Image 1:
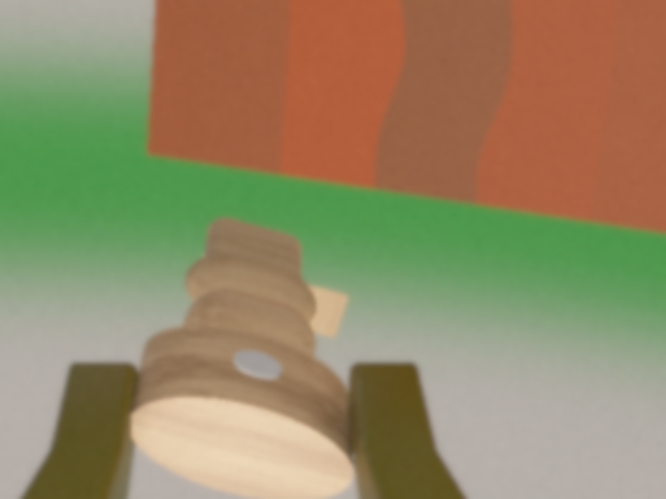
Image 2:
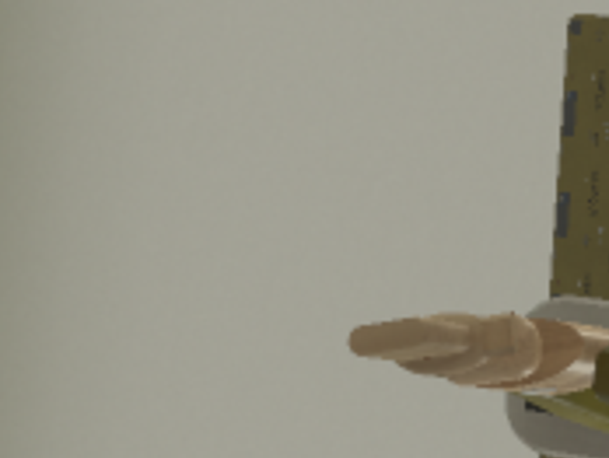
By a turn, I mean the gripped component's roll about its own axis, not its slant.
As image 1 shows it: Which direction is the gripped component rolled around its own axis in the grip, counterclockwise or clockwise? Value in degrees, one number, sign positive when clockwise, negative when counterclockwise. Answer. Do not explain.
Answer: 16
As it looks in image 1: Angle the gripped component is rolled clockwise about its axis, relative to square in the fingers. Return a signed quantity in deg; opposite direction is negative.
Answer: 16
